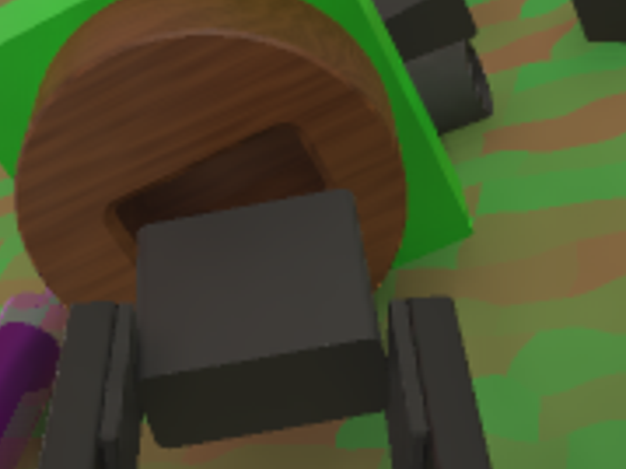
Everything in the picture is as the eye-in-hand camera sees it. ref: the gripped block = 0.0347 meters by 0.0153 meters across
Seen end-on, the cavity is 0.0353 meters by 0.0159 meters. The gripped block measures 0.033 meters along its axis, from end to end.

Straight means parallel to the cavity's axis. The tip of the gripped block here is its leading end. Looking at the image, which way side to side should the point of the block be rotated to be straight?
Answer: Right
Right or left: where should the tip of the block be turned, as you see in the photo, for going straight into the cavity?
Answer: right
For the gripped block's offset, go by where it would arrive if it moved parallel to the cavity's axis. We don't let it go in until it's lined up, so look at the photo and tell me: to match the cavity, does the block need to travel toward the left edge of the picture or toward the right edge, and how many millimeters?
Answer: Toward the left edge, 5 mm
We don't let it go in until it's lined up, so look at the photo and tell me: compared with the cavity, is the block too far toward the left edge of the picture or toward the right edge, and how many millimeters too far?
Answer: Toward the right edge, 5 mm
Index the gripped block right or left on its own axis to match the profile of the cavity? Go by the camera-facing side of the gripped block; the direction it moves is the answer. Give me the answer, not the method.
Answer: left
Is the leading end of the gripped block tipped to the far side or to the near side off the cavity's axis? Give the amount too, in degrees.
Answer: near side, 6 degrees
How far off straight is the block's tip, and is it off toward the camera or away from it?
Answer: 6°, toward the camera
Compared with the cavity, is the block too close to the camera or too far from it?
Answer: Too close
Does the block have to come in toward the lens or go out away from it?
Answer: out
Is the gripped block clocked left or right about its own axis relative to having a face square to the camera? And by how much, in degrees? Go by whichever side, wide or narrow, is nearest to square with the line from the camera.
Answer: left, 7 degrees
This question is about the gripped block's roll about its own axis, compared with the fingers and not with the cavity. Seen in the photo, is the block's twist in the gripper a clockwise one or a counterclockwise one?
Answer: It's a counterclockwise twist.
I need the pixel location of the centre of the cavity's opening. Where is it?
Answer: [221, 207]
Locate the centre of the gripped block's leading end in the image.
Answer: [252, 243]
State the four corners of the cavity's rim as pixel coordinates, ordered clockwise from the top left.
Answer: [109, 213], [291, 128], [333, 201], [156, 280]
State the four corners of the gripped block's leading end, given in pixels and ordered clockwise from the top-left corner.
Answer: [134, 227], [352, 186], [364, 259], [158, 297]
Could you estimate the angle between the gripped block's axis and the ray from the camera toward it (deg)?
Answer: 40 degrees
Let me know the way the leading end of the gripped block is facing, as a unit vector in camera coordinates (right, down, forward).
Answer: [-0.08, -0.69, 0.72]
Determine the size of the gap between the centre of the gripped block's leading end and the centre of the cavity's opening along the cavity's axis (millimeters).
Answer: 16 mm
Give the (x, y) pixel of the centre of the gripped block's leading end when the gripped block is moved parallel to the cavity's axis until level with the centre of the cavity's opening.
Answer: [251, 191]
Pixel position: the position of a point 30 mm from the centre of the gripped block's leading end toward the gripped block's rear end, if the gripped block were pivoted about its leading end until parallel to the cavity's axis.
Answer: [253, 363]
